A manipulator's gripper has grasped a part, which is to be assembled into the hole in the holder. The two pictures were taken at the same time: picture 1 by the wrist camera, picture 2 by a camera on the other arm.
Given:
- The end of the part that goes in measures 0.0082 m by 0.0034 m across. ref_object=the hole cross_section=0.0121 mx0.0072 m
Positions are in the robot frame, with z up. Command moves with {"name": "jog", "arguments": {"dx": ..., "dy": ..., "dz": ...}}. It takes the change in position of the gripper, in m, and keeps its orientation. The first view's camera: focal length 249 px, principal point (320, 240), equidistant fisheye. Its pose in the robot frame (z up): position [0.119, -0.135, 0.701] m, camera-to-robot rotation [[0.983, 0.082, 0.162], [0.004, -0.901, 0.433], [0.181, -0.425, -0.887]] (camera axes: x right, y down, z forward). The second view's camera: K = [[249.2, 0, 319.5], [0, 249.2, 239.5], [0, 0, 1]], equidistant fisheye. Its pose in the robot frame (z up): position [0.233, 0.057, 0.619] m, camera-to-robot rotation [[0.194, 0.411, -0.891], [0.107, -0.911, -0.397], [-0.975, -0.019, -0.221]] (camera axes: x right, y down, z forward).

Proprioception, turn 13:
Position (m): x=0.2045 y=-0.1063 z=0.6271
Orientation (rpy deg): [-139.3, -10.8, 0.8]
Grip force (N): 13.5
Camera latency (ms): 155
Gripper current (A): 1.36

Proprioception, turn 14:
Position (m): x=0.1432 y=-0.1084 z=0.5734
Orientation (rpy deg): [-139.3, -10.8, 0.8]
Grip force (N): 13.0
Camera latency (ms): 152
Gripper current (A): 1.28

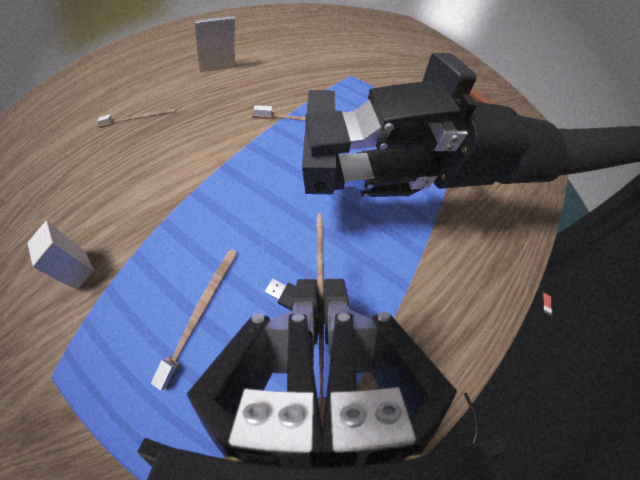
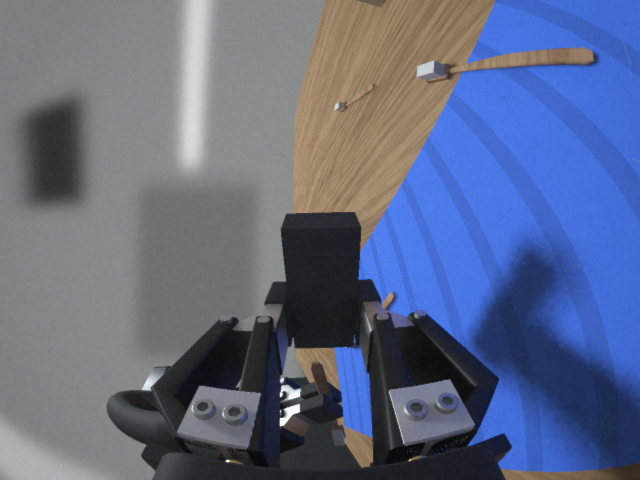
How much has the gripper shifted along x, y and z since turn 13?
x=-0.0613 y=-0.0021 z=-0.0537
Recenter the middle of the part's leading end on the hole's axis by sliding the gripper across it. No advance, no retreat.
{"name": "jog", "arguments": {"dx": 0.0015, "dy": 0.0015, "dz": -0.0108}}
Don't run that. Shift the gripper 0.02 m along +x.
{"name": "jog", "arguments": {"dx": 0.0200, "dy": 0.0000, "dz": 0.0000}}
